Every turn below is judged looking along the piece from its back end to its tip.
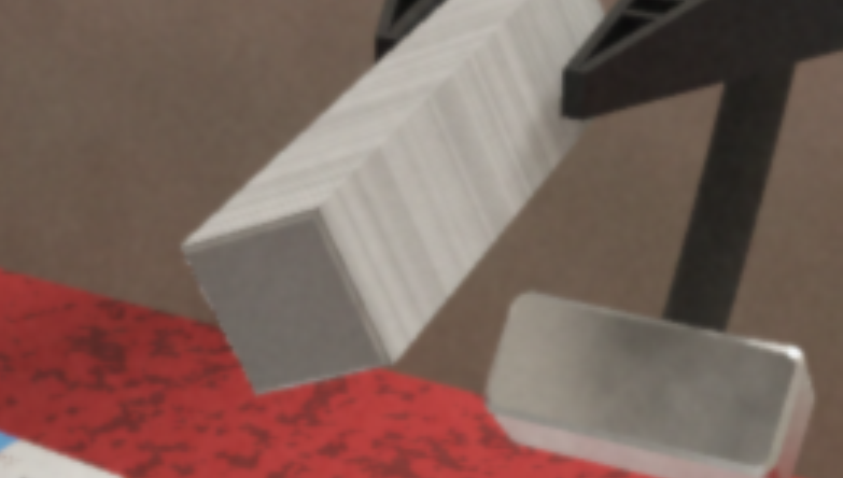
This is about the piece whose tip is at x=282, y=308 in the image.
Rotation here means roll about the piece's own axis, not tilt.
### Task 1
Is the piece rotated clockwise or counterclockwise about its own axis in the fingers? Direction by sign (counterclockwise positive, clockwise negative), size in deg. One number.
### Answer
-26
